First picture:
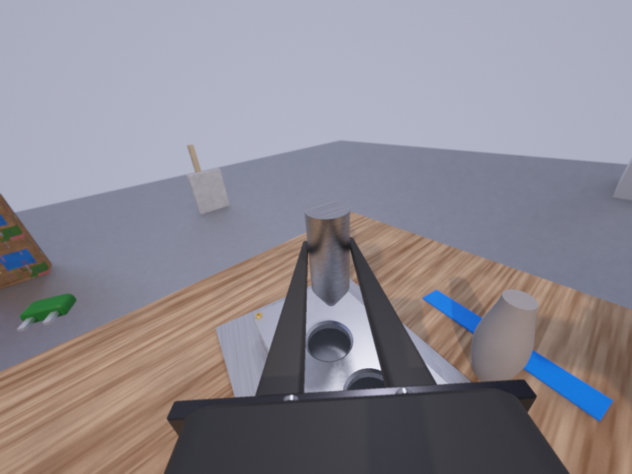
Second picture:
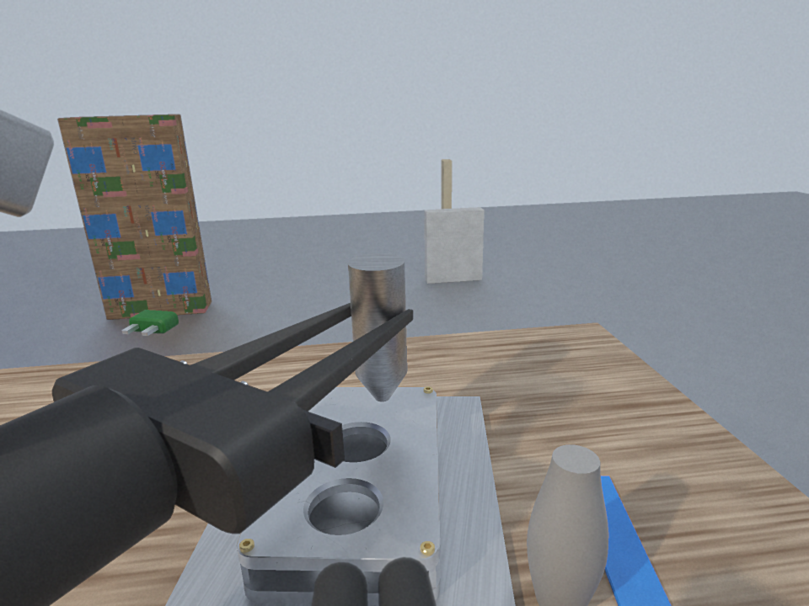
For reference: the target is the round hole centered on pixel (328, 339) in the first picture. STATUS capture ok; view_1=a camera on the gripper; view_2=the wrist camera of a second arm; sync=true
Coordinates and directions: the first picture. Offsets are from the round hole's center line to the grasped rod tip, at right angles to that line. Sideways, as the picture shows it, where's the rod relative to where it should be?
Too far right
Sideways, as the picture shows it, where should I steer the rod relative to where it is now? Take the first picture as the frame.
Further left
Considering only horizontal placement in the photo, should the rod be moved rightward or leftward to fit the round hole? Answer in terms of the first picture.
It should be moved leftward.
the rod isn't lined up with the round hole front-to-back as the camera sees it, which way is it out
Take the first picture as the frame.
back, away from the camera
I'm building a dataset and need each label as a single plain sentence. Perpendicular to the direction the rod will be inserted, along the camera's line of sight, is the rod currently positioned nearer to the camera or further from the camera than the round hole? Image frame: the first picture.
It is positioned further from the camera.
